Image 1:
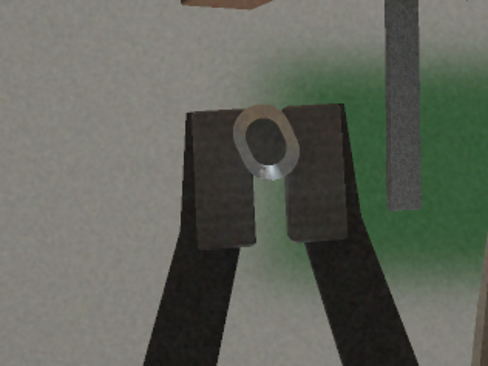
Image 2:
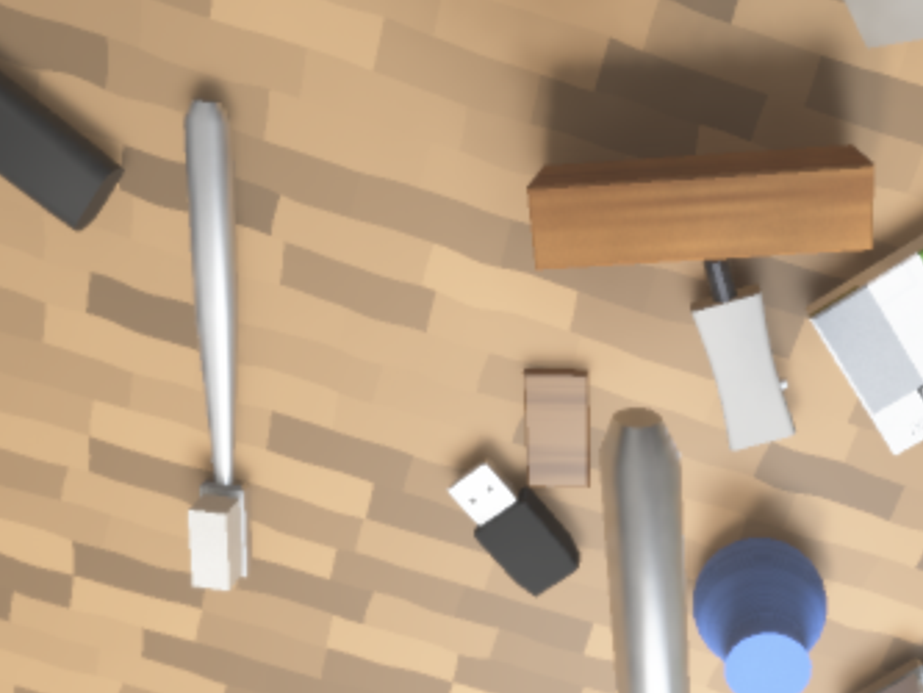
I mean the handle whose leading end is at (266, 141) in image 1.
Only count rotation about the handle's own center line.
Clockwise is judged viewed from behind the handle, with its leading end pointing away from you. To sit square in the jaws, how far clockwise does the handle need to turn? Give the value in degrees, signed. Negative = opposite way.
-22
